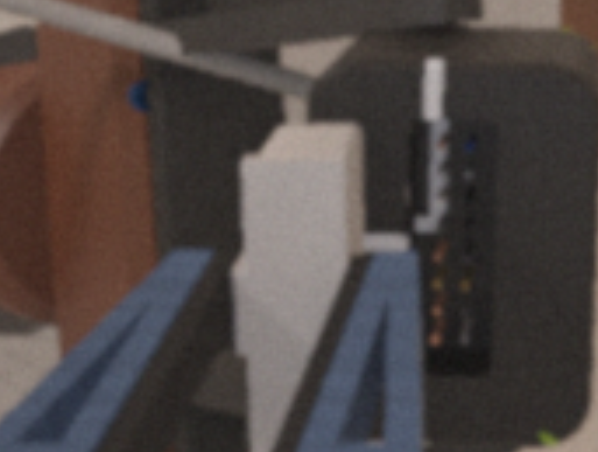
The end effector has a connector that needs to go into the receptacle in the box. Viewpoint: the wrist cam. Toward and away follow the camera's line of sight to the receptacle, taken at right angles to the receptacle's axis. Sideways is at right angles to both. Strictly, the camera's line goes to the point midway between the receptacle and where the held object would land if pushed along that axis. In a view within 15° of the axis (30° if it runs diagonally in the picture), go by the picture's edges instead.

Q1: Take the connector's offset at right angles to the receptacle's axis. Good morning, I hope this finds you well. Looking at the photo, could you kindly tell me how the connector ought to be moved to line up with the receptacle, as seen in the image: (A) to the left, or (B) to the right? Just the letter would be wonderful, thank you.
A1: B

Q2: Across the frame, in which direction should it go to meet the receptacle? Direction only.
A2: right

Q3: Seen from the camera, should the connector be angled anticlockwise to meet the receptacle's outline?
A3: No

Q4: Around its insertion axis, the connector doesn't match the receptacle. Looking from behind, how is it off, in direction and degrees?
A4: Counter-clockwise by 2°

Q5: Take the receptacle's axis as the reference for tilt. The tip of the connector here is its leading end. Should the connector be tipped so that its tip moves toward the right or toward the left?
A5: Its tip should move toward the right.
